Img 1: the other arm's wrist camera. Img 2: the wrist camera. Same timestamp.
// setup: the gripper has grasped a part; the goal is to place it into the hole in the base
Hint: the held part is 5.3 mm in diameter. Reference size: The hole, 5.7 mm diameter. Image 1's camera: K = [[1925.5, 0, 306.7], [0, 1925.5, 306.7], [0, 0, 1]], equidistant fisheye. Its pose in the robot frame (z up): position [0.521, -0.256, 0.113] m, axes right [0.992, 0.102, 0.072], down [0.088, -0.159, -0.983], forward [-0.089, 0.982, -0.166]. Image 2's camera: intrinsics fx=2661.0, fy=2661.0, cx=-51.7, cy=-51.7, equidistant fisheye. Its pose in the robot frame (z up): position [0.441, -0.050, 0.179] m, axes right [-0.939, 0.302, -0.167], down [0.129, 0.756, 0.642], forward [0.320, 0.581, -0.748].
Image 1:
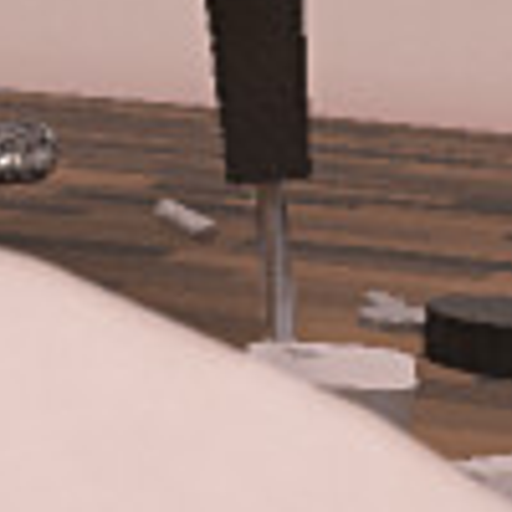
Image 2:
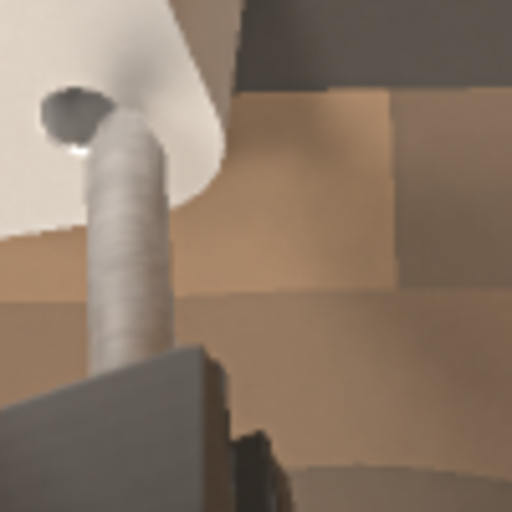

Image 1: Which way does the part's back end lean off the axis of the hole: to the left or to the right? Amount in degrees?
9 deg left
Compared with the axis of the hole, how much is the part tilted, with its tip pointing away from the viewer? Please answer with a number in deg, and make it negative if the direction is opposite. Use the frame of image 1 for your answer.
0
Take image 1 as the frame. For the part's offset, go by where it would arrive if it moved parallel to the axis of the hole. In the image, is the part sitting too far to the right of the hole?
No
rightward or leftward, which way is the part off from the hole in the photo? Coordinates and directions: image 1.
leftward
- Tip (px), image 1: (282, 341)
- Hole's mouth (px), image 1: (302, 352)
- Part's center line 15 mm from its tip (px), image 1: (275, 254)
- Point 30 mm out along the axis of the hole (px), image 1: (315, 178)
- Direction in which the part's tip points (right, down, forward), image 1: [0.08, 0.98, 0.16]
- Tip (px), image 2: (123, 127)
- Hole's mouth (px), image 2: (80, 121)
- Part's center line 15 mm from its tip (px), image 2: (130, 284)
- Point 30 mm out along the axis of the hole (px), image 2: (14, 465)
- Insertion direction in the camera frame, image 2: [0.17, -0.64, 0.75]
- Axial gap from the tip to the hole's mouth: 1.8 mm
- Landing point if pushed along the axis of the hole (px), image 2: (127, 109)
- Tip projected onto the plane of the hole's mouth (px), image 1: (281, 351)
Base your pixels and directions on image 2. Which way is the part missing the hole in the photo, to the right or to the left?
It's missing it to the right.
